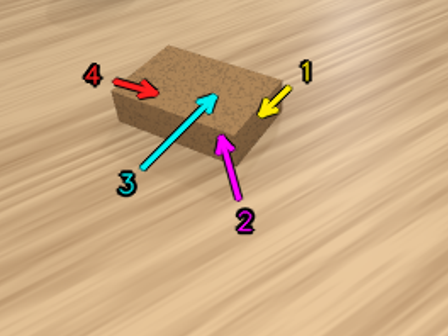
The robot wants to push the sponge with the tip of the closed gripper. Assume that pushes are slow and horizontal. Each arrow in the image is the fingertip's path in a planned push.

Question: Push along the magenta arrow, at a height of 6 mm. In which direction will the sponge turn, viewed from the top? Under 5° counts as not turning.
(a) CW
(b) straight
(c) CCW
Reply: c
